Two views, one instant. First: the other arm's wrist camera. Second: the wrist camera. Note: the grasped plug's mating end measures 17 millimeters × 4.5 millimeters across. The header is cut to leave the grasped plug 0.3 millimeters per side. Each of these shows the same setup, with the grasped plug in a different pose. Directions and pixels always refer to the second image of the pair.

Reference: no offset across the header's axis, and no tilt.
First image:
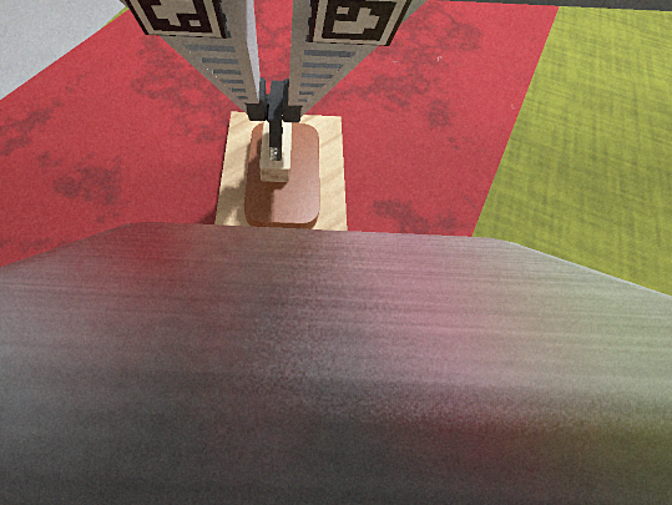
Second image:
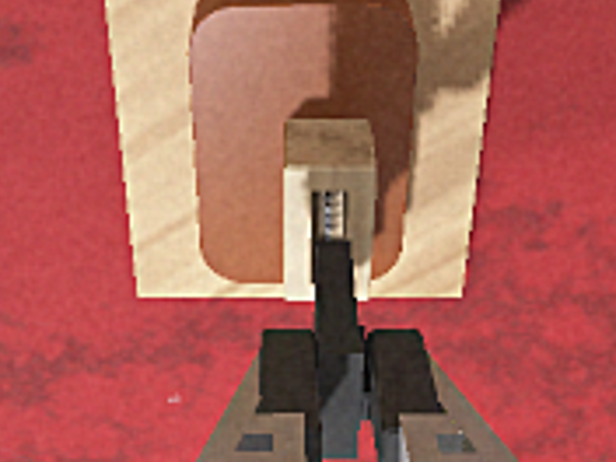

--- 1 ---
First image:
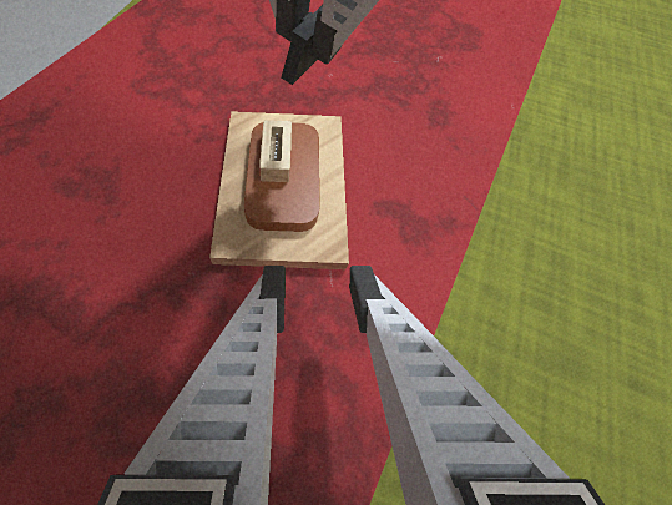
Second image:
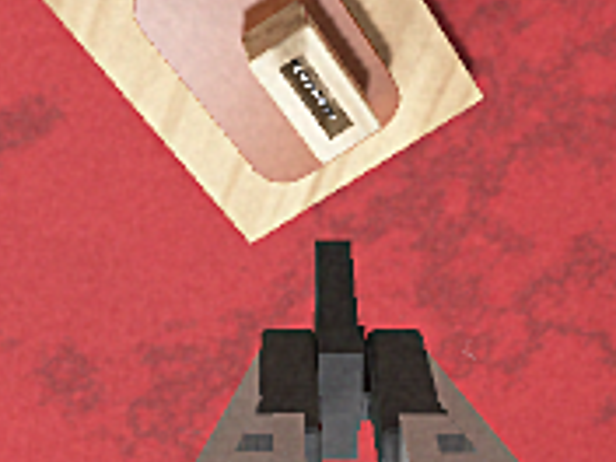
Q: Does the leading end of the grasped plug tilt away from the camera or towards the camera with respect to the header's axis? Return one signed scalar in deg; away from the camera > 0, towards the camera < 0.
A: -3
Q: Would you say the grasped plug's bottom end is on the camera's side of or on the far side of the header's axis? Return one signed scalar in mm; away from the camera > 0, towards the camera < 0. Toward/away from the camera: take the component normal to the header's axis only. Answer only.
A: 2.3
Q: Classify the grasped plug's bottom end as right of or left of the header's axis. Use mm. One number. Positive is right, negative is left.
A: -7.5
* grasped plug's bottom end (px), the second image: [331, 286]
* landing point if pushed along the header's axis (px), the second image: [280, 123]

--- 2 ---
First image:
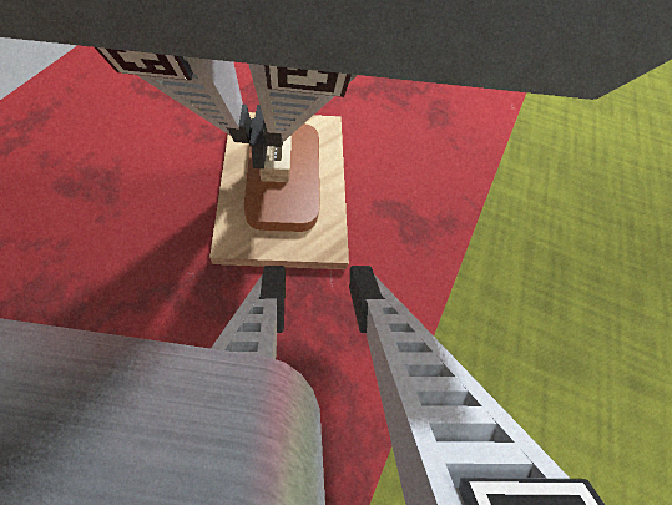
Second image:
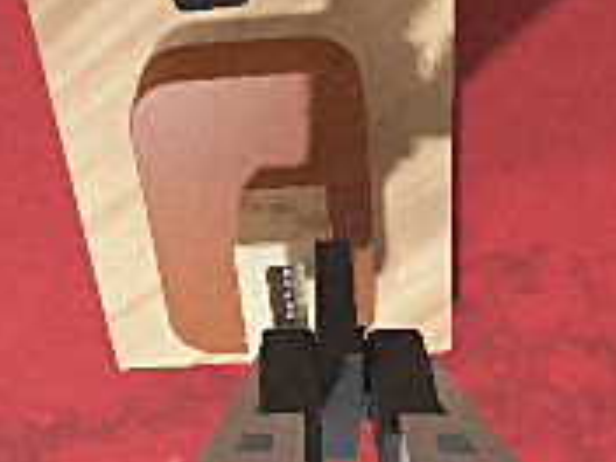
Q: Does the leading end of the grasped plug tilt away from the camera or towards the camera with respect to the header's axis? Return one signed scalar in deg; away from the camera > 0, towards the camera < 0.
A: 0
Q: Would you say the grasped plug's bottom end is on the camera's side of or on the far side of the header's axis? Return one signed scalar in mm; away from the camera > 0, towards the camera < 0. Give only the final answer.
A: -5.0
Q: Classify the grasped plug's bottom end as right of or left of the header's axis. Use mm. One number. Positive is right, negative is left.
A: 5.8
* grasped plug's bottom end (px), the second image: [331, 286]
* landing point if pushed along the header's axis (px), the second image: [331, 285]

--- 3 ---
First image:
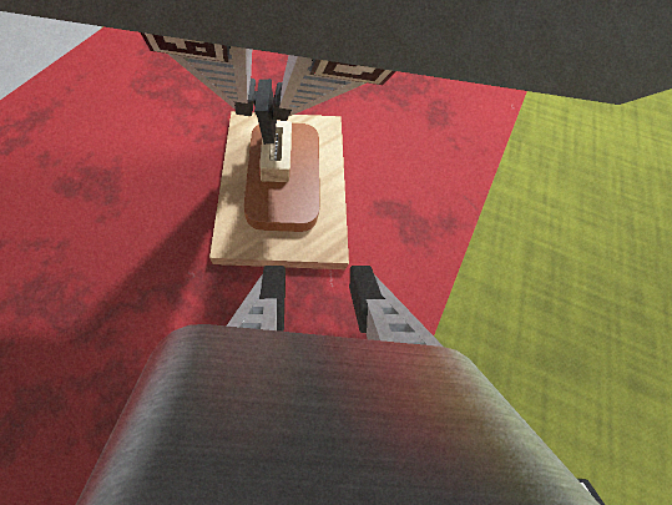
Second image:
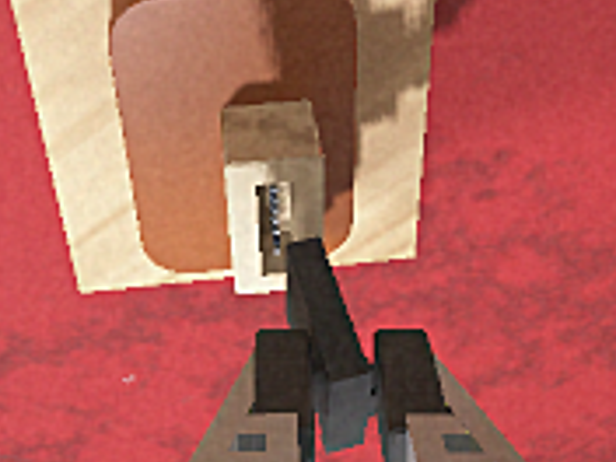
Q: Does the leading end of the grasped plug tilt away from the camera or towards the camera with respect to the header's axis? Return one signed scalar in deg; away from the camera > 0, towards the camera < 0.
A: -8
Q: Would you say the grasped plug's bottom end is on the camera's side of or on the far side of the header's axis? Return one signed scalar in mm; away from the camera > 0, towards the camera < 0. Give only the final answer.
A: 3.4
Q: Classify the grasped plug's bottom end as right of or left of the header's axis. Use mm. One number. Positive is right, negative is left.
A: 2.2
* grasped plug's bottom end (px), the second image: [301, 276]
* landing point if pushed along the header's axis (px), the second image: [296, 245]
